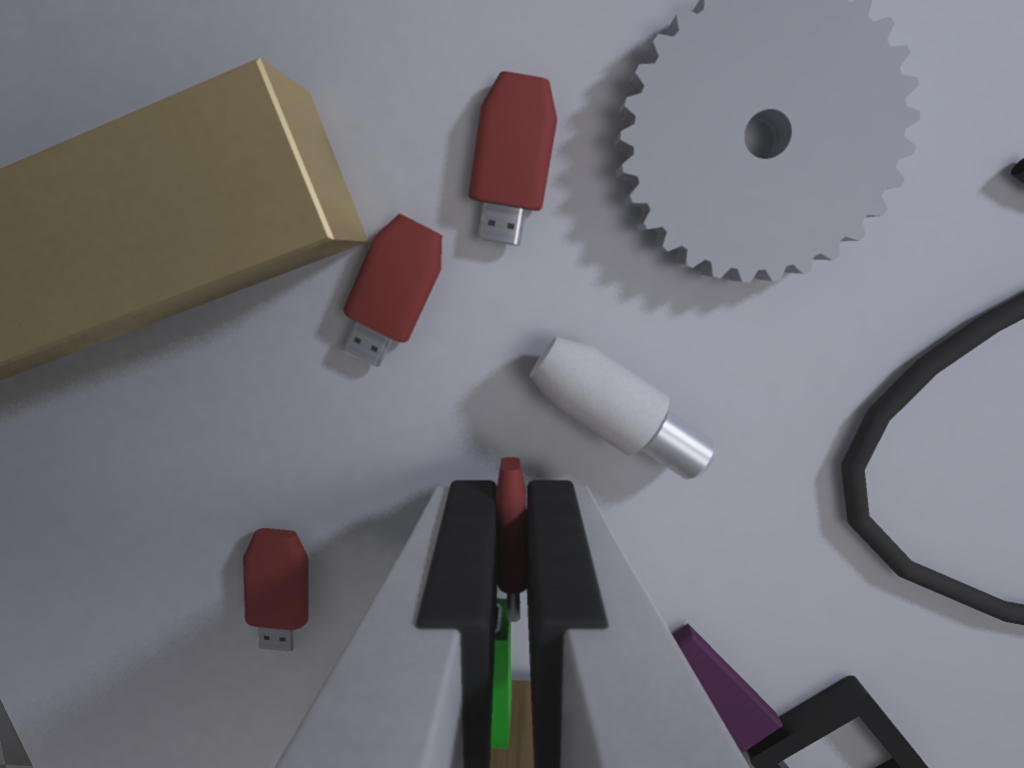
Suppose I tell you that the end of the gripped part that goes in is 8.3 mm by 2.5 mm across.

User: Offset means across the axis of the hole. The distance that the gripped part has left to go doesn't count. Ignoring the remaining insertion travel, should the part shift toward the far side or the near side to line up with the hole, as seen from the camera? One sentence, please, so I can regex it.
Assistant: It should shift toward the far side.
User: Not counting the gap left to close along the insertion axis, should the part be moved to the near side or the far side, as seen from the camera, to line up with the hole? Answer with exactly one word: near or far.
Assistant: far
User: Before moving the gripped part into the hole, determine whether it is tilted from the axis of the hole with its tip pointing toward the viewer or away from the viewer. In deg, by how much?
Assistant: 5 degrees toward
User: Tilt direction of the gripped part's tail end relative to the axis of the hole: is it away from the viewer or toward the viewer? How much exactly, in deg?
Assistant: 5 degrees away
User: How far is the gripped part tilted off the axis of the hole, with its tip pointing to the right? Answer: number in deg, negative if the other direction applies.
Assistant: 1
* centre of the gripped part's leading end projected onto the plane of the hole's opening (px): (513, 629)
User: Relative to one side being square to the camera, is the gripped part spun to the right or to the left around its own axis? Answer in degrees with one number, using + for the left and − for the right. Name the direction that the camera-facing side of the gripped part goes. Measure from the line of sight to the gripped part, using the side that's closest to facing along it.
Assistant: 1
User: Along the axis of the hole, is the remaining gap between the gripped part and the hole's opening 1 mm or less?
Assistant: no
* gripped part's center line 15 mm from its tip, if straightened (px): (513, 539)
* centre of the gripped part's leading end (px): (513, 610)
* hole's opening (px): (490, 617)
